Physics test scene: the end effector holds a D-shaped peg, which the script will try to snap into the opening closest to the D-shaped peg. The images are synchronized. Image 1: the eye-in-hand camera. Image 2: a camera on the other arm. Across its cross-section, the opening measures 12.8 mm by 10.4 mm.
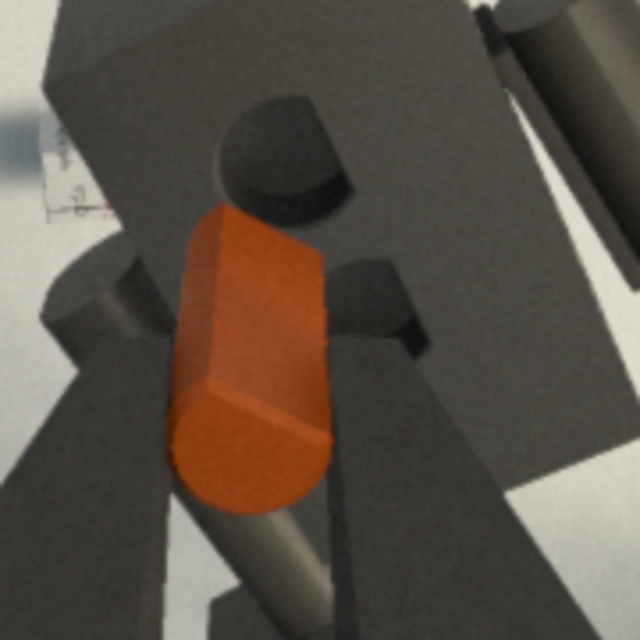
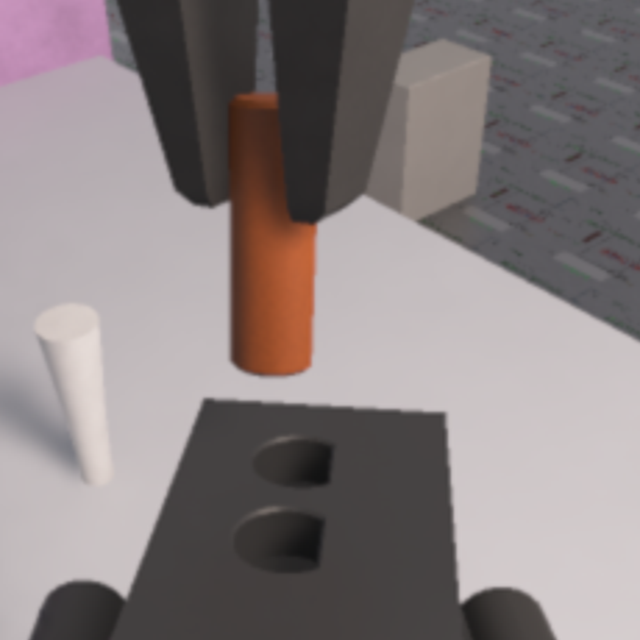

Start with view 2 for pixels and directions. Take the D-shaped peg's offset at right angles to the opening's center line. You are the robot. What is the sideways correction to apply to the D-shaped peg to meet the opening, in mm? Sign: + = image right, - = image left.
+4 mm
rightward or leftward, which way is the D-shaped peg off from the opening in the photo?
leftward
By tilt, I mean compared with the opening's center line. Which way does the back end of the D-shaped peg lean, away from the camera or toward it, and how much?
Away from the camera, 5 degrees.
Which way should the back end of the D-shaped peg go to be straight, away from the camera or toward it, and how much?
Toward the camera, 5 degrees.
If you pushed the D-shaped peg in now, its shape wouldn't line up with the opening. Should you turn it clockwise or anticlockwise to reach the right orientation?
Turn it clockwise.
